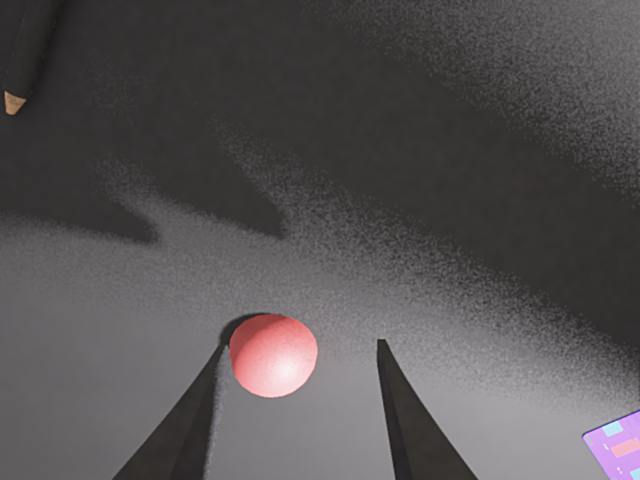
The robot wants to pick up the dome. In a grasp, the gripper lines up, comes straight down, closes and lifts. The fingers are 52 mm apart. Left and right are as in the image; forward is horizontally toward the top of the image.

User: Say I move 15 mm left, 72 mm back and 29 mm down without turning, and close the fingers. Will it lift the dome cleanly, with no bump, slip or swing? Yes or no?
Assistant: No

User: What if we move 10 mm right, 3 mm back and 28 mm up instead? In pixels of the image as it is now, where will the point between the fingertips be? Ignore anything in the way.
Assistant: (333, 428)

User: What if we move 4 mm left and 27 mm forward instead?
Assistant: (289, 287)

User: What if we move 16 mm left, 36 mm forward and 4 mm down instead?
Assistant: (252, 257)

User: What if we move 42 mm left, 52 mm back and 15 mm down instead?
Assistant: (212, 419)
